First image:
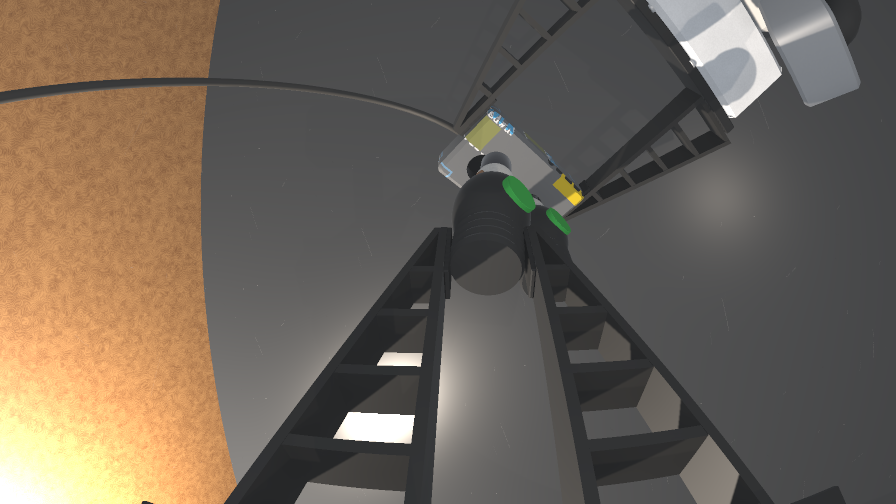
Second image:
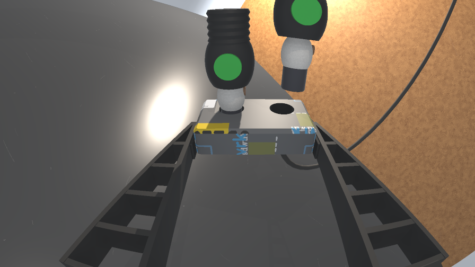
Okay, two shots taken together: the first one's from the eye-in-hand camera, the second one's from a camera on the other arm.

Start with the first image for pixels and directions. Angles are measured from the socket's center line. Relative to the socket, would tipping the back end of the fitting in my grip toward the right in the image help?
Yes
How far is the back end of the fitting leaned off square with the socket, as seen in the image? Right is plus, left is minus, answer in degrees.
-8°
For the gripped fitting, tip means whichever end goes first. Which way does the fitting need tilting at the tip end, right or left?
Left
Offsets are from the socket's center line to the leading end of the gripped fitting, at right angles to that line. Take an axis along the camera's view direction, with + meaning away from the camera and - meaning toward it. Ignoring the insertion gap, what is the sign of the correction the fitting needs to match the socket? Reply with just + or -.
+
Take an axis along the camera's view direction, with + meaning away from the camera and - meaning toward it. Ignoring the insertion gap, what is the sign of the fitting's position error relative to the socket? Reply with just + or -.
-
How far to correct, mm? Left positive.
6.4 mm
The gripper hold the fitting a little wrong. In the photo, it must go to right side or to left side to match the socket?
Left side
